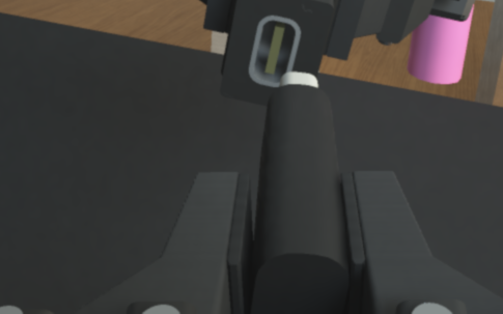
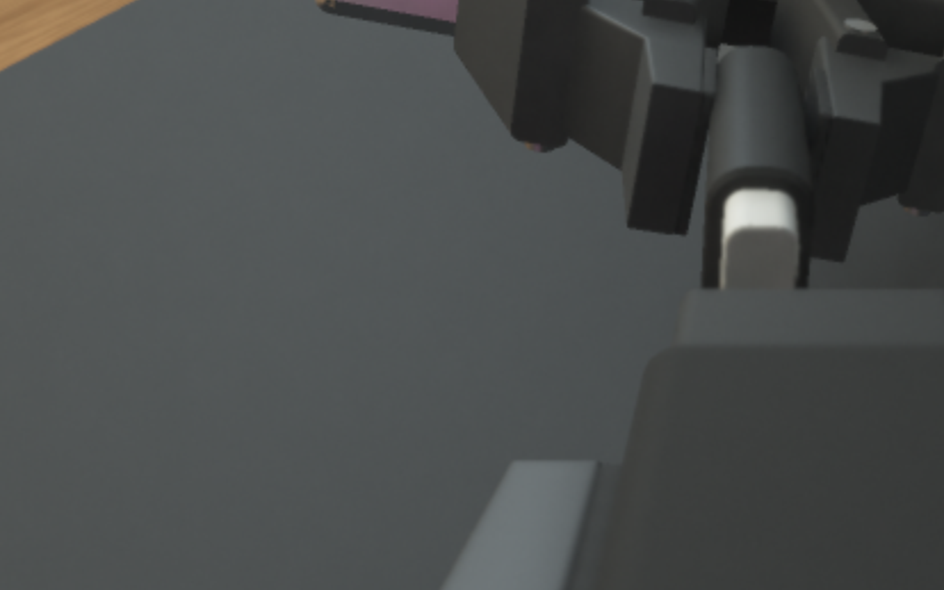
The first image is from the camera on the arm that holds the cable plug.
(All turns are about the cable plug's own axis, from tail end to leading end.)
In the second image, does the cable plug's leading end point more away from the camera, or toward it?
Toward
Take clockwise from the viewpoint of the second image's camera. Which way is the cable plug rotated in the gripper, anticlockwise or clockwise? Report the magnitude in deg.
Anticlockwise, 8 deg
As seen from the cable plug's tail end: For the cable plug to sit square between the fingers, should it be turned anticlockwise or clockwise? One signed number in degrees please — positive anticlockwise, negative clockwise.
8
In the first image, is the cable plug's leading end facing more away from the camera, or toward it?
Away
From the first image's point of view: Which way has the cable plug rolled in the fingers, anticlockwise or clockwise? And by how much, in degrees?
Clockwise, 8 deg
